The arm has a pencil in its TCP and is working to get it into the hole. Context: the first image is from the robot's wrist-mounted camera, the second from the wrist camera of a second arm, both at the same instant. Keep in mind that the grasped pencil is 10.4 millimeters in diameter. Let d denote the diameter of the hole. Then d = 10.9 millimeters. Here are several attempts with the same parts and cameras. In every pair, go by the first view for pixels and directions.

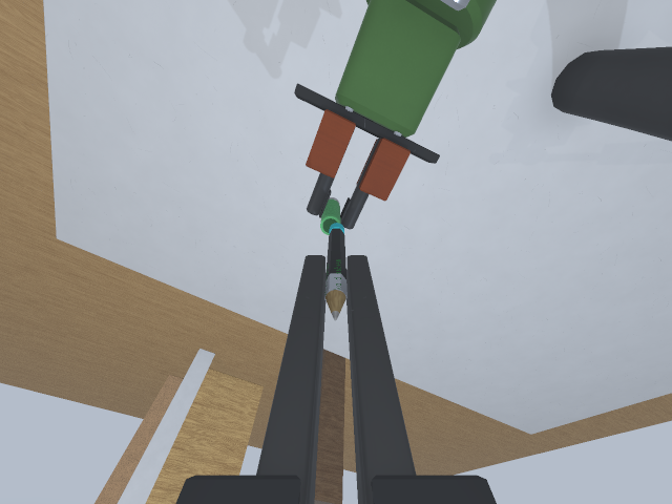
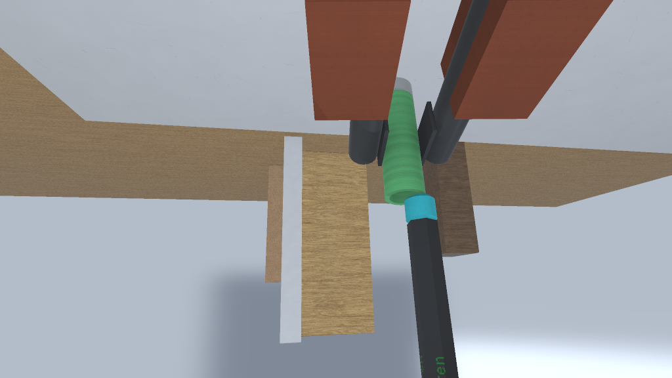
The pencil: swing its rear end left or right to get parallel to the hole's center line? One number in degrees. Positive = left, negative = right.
0

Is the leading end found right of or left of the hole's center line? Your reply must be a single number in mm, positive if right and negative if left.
4

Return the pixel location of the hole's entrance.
(330, 226)

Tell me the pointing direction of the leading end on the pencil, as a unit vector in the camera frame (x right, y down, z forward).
[0.01, -0.50, 0.87]

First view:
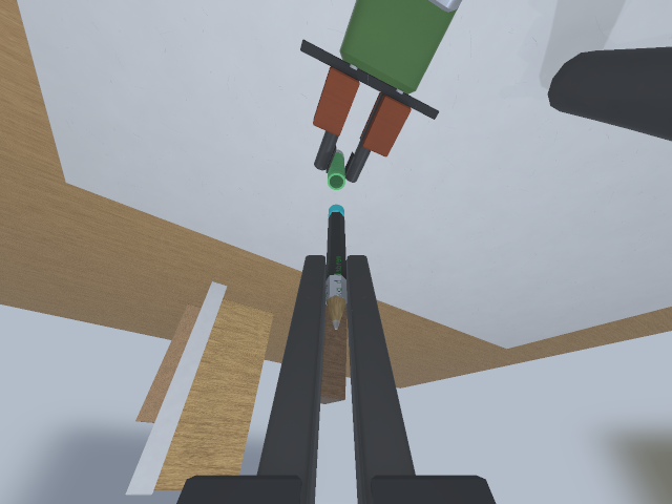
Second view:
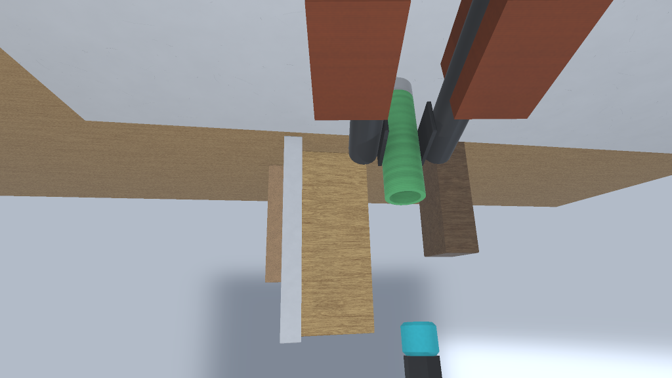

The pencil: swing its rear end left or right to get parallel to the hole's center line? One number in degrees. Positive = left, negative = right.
0

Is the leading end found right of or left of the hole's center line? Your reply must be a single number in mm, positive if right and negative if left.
0

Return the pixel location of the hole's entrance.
(336, 181)

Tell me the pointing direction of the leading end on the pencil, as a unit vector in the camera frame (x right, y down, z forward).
[0.00, -0.69, 0.73]
